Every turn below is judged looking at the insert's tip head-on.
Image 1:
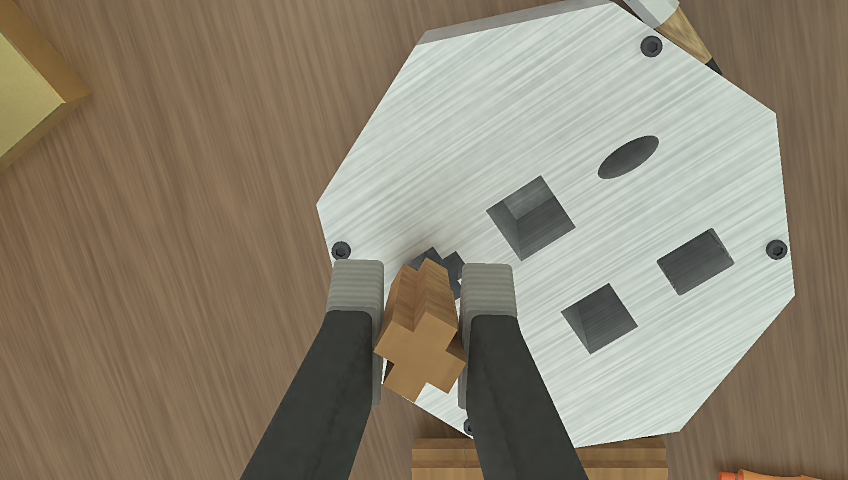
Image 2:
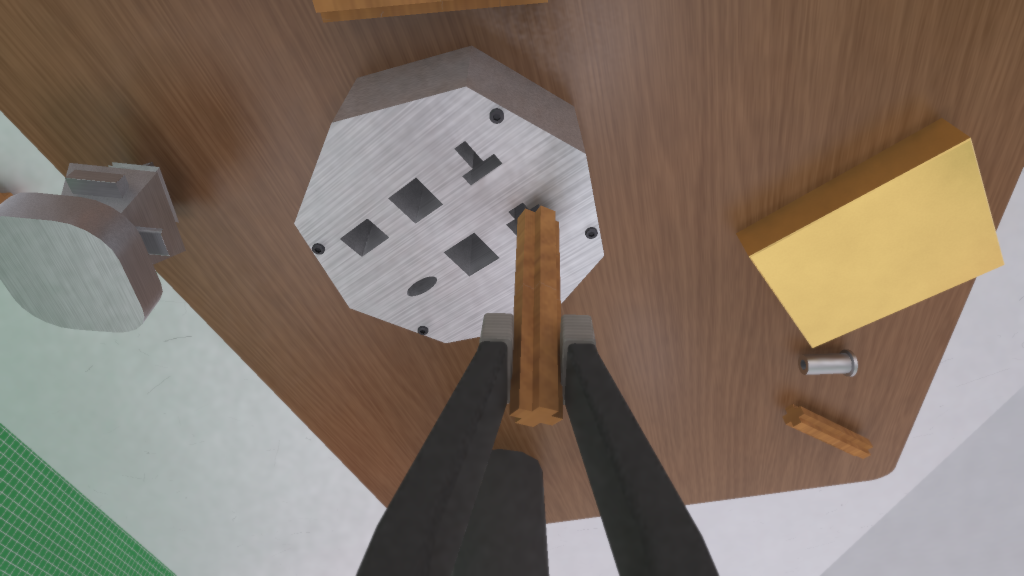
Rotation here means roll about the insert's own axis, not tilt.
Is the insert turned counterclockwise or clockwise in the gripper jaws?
counterclockwise
